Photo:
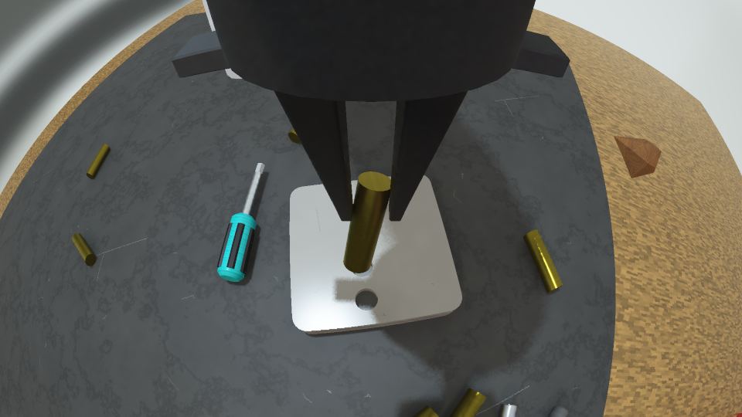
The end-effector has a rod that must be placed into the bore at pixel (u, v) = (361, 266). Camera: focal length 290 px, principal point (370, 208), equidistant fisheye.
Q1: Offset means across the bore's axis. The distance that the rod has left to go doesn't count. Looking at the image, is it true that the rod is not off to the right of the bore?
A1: Yes
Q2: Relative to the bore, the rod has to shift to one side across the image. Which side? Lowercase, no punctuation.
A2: right
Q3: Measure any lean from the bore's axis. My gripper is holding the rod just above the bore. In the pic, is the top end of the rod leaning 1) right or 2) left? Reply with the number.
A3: 1
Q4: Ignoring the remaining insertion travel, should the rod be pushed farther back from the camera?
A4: Yes.
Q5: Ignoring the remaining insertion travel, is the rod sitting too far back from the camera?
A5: No.
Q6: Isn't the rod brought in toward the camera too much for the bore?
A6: Yes
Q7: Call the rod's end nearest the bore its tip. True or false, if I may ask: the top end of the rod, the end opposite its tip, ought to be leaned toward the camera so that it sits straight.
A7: True
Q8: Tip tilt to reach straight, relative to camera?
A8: 20° away from the camera.
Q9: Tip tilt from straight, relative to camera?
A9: 20° toward the camera.
